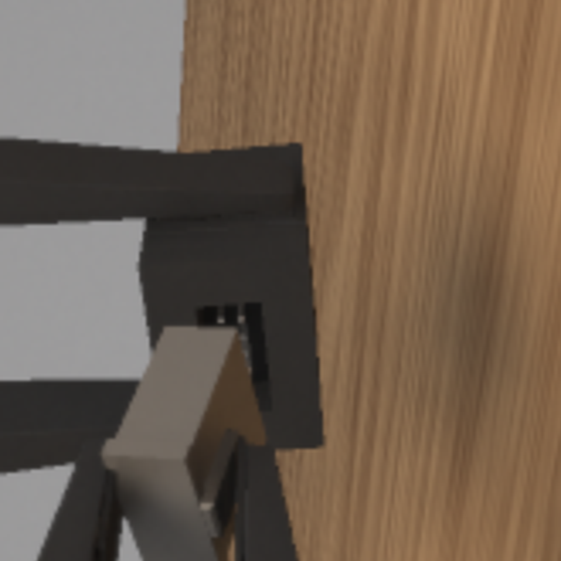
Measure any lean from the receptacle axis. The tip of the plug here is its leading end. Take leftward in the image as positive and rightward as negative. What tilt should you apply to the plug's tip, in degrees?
14°
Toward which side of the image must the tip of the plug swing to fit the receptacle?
Left
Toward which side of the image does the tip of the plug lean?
Right
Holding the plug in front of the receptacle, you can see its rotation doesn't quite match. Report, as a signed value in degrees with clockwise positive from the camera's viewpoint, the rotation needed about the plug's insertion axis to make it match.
+4 degrees
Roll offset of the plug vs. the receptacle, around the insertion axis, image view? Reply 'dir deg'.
ccw 4
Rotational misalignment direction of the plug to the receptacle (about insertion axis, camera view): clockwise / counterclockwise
counterclockwise
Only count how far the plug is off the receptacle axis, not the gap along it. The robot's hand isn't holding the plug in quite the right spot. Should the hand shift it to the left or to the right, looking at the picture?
It should shift it to the right.
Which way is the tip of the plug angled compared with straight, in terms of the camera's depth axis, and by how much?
Toward the camera, 14°
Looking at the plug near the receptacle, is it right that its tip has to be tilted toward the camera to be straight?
No
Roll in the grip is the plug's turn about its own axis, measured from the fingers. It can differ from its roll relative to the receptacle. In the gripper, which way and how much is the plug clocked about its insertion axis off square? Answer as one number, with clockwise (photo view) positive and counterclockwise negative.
-14°
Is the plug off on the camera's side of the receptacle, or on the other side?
the camera's side
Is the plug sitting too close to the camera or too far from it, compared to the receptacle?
Too close
